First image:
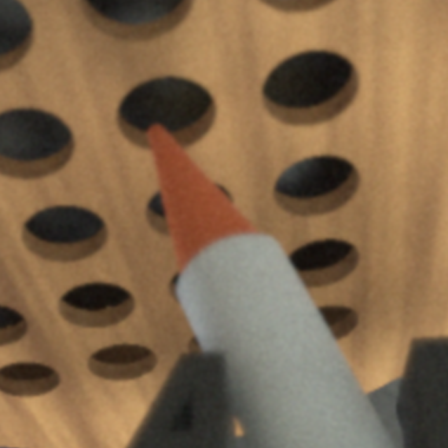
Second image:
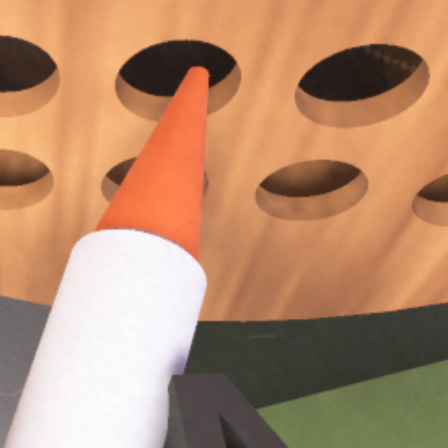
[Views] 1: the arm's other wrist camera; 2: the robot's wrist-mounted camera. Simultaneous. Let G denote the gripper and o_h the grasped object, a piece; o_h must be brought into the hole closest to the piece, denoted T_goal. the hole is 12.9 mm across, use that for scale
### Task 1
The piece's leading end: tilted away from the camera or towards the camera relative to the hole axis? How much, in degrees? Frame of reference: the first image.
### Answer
1 degree towards

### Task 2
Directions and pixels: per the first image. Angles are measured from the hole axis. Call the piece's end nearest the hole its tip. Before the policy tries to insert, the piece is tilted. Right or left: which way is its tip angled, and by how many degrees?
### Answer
Left, 15 degrees

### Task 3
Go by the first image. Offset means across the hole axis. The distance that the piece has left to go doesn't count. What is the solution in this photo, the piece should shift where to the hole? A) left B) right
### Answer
B

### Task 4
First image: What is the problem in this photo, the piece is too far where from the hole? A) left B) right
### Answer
A
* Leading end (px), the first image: (155, 131)
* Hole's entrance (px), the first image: (166, 115)
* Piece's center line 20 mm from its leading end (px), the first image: (213, 242)
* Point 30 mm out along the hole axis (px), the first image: (192, 307)
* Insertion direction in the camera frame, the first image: [-0.14, -0.81, 0.57]
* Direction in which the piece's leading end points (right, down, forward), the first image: [-0.39, -0.76, 0.52]
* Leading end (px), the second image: (198, 74)
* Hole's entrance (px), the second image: (177, 83)
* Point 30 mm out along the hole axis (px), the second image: (183, 342)
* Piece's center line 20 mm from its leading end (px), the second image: (150, 229)
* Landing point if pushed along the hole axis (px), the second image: (198, 71)
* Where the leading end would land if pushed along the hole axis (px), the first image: (155, 129)
